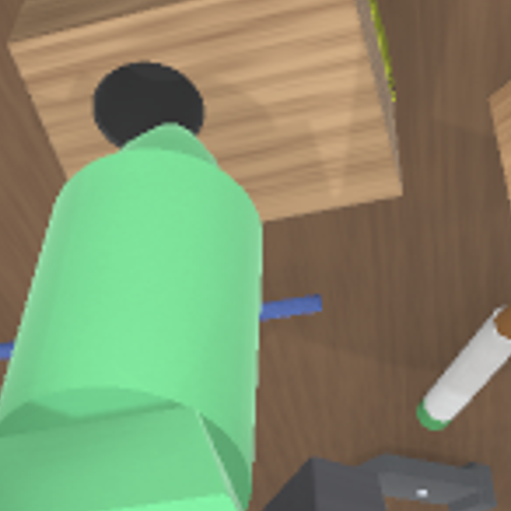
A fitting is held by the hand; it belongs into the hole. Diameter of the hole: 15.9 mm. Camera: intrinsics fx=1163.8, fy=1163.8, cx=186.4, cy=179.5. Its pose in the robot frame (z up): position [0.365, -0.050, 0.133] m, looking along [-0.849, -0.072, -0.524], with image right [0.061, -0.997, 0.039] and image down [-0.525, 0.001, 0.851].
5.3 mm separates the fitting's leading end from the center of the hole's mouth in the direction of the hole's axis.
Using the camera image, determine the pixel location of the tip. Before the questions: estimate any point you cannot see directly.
[171, 144]

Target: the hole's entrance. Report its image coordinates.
[148, 110]

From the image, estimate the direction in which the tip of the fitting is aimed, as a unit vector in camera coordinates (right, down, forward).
[0.08, -0.59, 0.80]

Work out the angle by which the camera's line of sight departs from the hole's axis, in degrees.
34 degrees

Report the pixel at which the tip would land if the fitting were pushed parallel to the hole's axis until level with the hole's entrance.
[174, 124]

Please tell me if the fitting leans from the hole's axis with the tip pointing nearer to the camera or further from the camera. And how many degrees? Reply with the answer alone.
0 degrees

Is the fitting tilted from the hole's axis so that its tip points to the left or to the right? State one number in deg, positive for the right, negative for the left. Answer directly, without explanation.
0

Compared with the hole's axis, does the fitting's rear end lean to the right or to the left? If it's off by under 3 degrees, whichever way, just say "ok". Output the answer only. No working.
ok

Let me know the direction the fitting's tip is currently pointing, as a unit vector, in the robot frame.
[-0.36, -0.14, -0.92]

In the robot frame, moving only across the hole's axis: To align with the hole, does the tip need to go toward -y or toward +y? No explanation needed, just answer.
+y

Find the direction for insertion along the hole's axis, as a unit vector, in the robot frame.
[-0.36, -0.14, -0.92]

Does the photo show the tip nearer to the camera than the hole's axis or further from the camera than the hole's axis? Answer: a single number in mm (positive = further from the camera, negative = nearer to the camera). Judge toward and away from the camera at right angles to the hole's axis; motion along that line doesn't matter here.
1.6

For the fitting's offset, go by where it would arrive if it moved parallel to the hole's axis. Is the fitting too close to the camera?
No.
